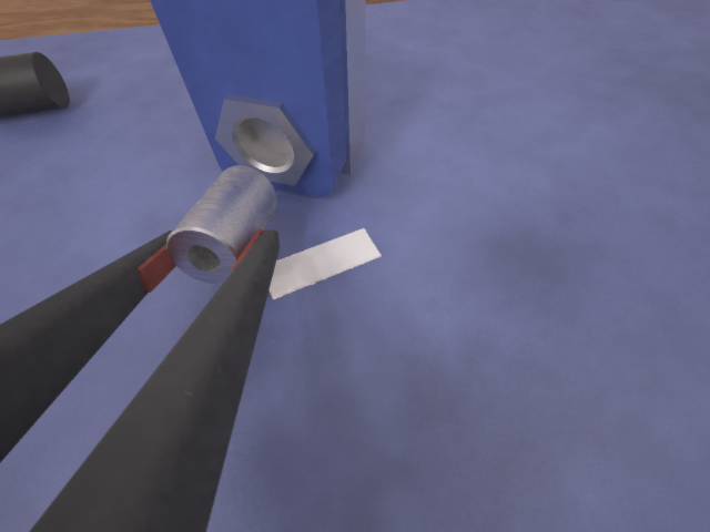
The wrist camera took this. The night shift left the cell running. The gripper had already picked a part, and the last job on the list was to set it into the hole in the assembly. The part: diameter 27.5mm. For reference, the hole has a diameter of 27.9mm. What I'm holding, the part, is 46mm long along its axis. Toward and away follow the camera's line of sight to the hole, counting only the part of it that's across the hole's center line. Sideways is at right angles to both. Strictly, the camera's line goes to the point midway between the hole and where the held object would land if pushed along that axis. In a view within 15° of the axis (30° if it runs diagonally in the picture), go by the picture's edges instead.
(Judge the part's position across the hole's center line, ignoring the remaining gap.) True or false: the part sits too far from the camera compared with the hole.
True
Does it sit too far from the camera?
Yes.
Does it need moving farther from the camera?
No.
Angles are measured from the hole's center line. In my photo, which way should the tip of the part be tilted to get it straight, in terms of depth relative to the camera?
Toward the camera
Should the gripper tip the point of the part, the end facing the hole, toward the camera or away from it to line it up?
Toward the camera
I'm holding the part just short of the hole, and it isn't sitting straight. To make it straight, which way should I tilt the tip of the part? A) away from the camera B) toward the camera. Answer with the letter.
B
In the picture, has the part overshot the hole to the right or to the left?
It has overshot to the right.
